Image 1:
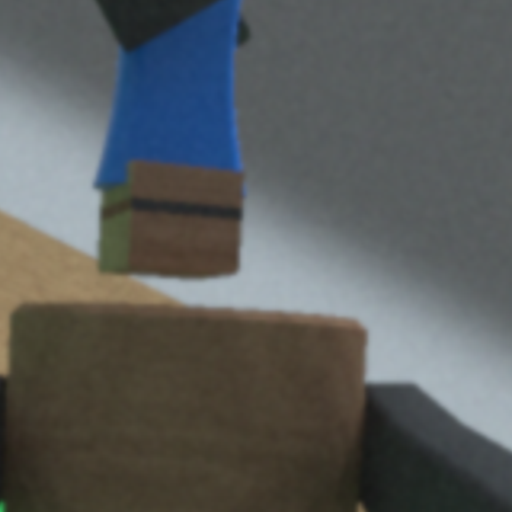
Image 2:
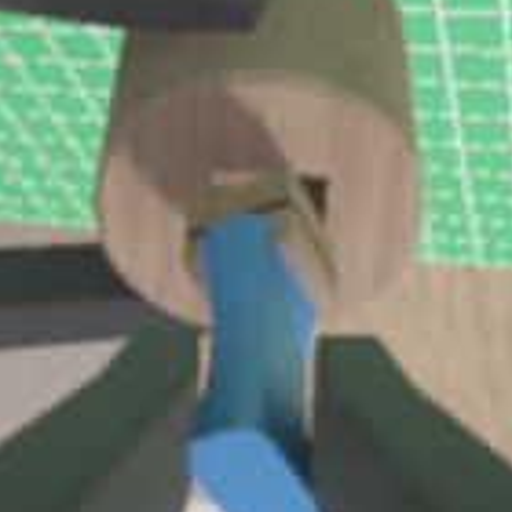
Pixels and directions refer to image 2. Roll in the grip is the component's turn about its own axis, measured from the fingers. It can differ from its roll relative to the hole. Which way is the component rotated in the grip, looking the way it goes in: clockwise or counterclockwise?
counterclockwise
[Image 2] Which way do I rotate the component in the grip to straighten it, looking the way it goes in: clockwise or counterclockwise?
clockwise
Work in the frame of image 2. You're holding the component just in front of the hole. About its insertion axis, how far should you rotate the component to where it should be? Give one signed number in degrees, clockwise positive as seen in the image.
+27°
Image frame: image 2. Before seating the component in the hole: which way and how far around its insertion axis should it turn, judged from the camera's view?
clockwise 27°
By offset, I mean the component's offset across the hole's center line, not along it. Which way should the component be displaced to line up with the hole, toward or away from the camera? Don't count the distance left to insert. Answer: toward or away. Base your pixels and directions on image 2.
away
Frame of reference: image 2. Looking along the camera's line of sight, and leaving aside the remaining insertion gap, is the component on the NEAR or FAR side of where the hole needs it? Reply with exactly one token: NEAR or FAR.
NEAR
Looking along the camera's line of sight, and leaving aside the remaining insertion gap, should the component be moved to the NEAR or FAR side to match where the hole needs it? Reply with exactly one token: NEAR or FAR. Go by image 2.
FAR
